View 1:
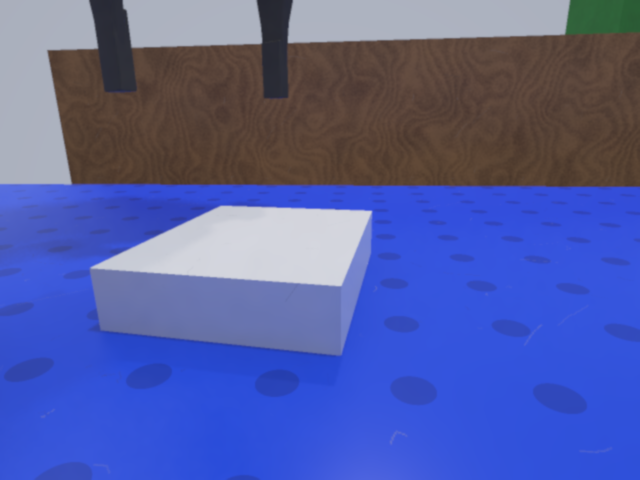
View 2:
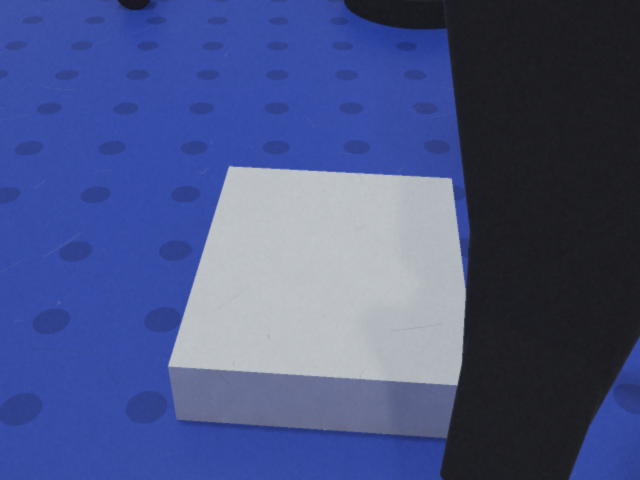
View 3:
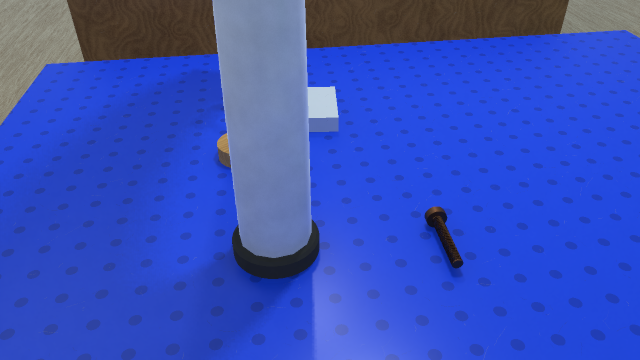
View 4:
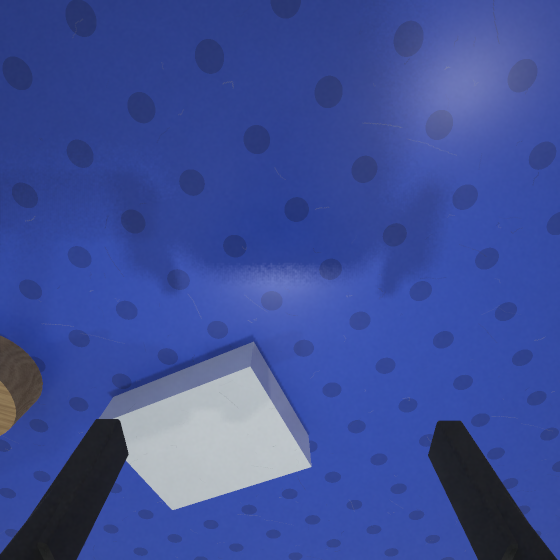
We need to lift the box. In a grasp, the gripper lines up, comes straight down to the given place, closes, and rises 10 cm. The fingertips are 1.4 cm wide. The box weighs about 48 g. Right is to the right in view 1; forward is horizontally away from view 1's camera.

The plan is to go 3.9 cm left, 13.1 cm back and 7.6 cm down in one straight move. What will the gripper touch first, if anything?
The box
